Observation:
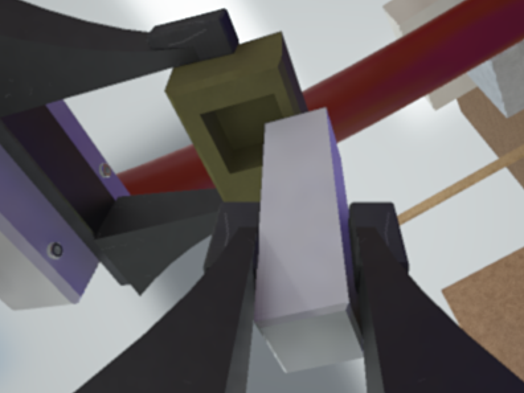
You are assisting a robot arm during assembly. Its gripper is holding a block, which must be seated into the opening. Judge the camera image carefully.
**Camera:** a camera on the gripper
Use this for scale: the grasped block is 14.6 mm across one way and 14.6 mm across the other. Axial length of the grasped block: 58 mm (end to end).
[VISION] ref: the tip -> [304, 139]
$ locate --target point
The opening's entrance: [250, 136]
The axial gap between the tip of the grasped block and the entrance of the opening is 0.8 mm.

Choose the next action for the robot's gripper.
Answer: Shift the block 12.9 mm left. Then push it straight in.

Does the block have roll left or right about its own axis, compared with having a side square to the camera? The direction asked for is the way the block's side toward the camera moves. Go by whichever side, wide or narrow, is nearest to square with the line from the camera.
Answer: Left

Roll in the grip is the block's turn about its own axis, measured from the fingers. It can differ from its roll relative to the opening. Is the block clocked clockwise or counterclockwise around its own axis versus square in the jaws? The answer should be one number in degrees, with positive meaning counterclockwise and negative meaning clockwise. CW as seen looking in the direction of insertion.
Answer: 16

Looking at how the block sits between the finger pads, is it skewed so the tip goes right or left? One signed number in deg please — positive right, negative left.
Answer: -2

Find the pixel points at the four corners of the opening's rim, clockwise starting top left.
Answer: [199, 114], [274, 93], [298, 156], [229, 174]

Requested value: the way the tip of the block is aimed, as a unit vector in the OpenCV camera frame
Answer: [-0.05, -0.66, 0.75]

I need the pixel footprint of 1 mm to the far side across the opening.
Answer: 3.5

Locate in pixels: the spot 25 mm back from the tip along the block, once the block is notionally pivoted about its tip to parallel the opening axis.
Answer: [307, 207]

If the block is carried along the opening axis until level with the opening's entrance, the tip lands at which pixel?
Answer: [304, 137]
